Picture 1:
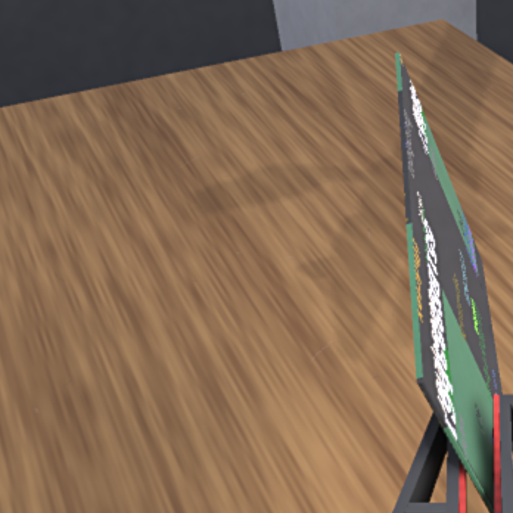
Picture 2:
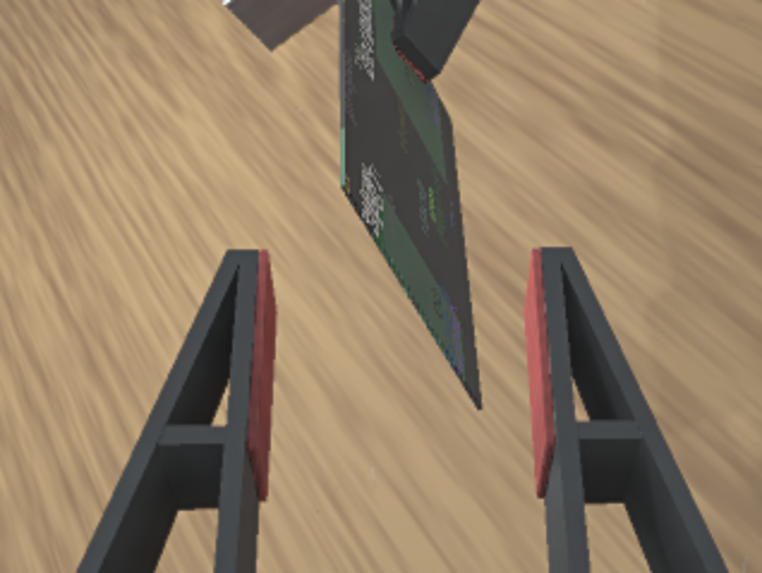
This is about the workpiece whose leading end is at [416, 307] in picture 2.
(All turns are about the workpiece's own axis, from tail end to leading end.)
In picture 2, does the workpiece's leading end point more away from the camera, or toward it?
Toward
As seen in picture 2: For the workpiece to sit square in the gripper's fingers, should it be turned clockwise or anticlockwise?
Anticlockwise
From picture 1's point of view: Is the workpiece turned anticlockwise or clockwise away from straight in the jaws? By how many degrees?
Anticlockwise, 17°
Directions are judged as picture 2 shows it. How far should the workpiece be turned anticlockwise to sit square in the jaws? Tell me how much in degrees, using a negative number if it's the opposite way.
17
